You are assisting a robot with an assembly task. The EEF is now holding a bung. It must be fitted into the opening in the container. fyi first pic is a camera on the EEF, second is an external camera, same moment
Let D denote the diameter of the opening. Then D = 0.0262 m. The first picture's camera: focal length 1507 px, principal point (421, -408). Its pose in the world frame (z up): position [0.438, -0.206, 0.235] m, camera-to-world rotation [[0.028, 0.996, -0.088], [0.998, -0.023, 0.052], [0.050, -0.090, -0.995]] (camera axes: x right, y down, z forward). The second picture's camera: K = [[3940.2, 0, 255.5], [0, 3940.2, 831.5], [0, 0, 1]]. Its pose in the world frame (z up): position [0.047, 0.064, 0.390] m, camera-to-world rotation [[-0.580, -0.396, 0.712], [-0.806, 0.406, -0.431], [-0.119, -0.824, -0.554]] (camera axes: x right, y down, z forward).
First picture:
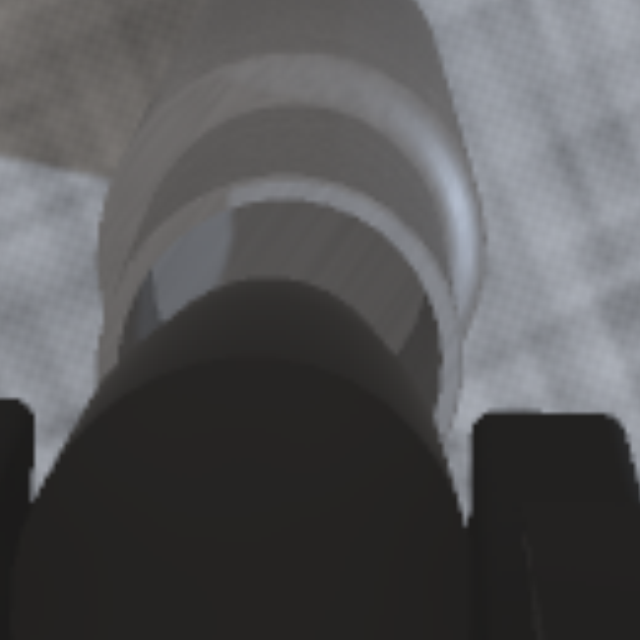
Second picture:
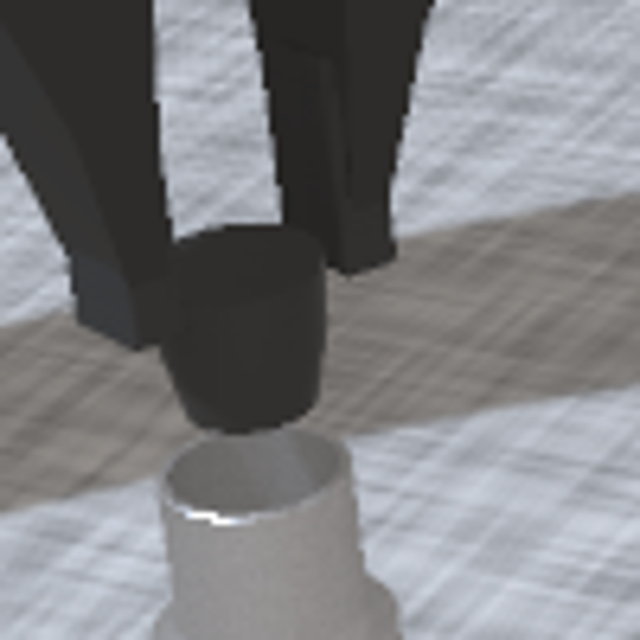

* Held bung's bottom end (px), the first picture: (264, 421)
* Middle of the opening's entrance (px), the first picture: (280, 366)
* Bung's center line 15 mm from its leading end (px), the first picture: (252, 529)
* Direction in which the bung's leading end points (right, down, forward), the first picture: [-0.05, 0.09, 0.99]
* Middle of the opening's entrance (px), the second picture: (253, 469)
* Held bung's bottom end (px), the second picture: (251, 401)
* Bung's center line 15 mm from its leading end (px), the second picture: (238, 310)
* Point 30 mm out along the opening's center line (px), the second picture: (229, 288)
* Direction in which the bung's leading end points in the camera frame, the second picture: [0.12, 0.82, 0.55]
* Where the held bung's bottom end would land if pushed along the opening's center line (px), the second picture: (260, 469)
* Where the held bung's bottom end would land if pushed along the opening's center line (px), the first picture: (272, 356)
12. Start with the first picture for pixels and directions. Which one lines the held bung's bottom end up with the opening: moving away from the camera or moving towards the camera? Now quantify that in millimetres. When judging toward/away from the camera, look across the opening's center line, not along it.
0.7 mm away
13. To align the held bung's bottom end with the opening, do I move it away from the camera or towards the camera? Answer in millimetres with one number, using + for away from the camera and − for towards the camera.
0.7
